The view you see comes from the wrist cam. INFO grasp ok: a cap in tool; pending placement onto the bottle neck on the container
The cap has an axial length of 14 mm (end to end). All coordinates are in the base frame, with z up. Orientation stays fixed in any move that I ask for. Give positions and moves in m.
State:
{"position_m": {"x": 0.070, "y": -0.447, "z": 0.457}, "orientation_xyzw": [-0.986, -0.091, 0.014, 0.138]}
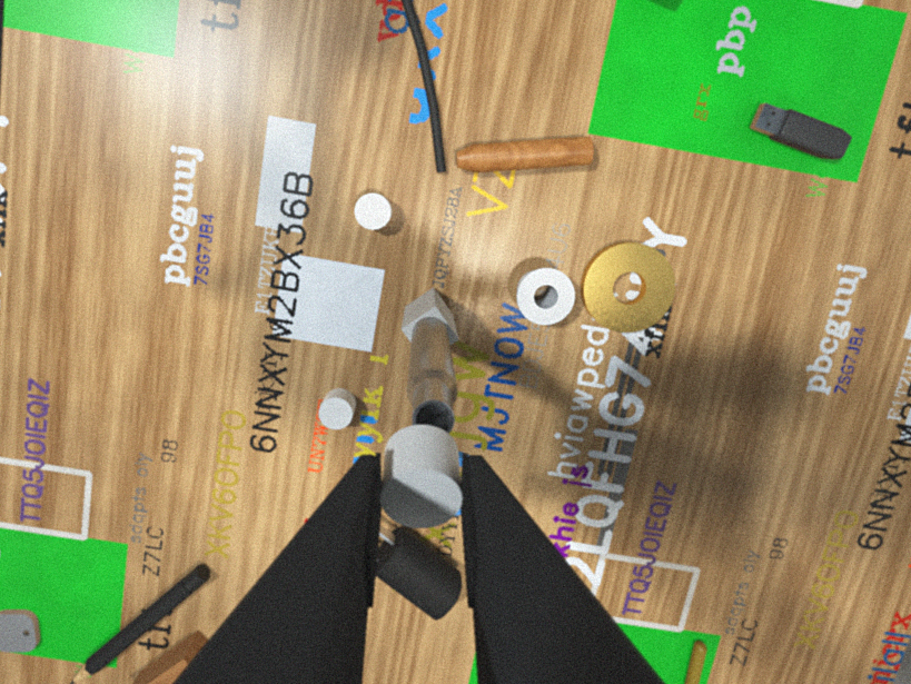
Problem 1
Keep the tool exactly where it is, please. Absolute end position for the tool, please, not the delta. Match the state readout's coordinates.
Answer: {"x": 0.070, "y": -0.447, "z": 0.457}

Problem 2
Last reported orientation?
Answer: [-0.986, -0.091, 0.014, 0.138]
